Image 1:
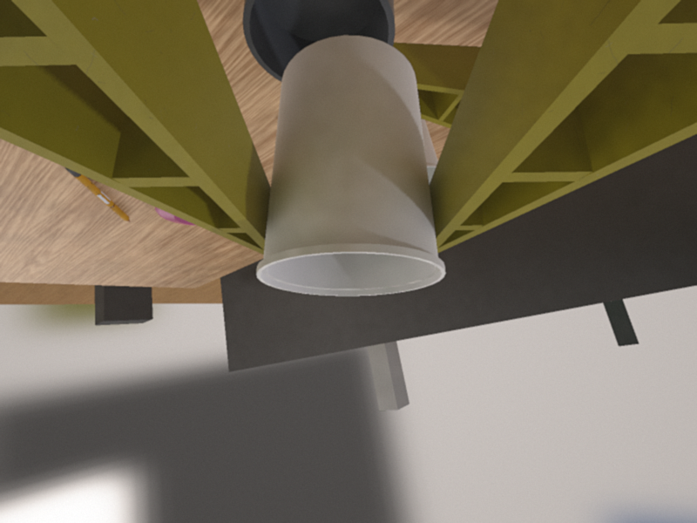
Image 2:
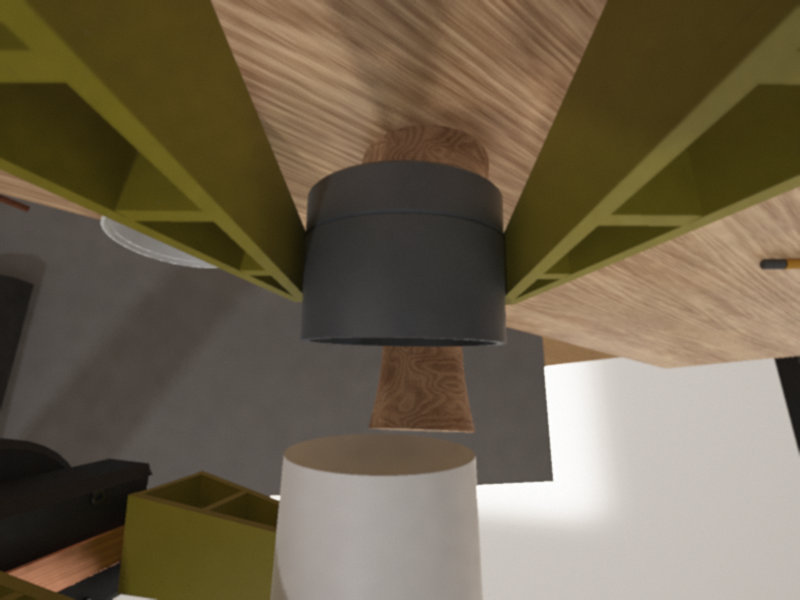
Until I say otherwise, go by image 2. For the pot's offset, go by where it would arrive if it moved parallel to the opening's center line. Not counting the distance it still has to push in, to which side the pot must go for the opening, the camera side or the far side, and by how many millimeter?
To the far side, 9.3 mm.

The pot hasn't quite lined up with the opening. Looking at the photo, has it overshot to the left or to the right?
It has overshot to the left.

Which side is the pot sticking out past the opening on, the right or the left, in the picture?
left
